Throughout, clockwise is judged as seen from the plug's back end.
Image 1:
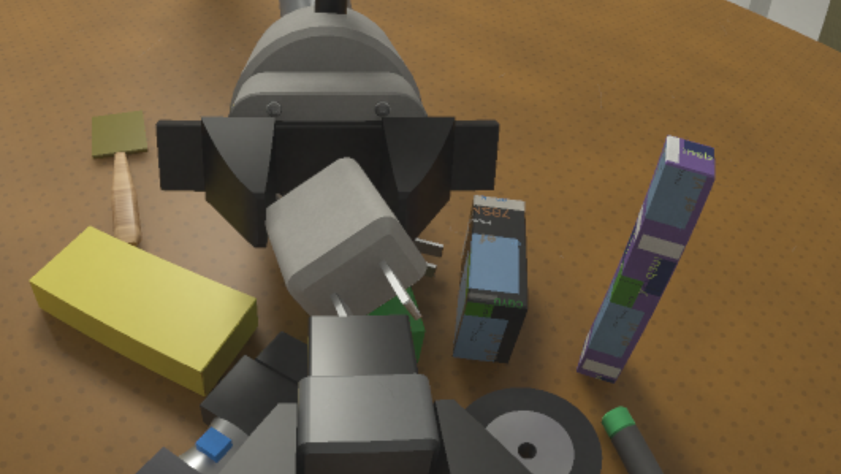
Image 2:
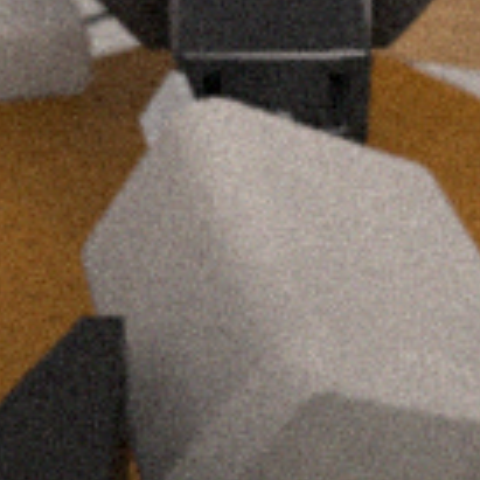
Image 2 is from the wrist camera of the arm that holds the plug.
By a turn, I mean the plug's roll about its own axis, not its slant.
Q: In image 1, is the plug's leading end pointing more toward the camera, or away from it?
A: toward

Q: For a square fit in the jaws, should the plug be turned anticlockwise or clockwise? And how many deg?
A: anticlockwise, 32 degrees
